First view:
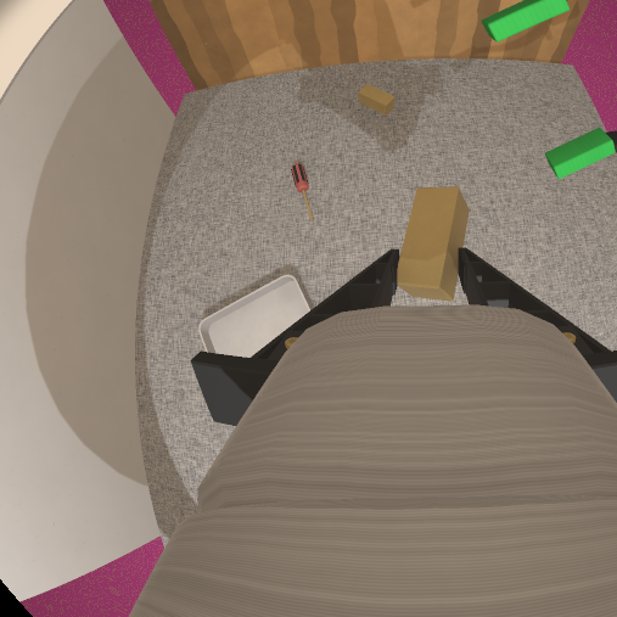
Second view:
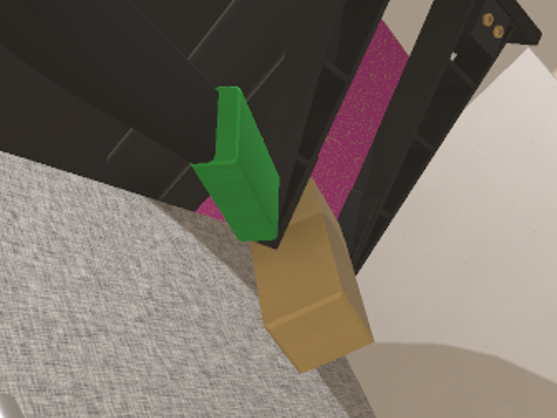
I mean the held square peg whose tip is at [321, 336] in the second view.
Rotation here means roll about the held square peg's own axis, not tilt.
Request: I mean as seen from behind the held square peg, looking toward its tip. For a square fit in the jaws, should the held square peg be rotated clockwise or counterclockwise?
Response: clockwise
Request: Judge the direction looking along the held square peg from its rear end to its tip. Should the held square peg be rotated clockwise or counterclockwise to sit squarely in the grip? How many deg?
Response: clockwise, 19°
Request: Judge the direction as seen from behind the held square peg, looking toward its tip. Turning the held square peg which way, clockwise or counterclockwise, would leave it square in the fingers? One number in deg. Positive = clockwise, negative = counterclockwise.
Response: +19
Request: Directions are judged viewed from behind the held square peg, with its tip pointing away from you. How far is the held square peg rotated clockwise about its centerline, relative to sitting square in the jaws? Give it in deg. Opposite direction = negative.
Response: -19
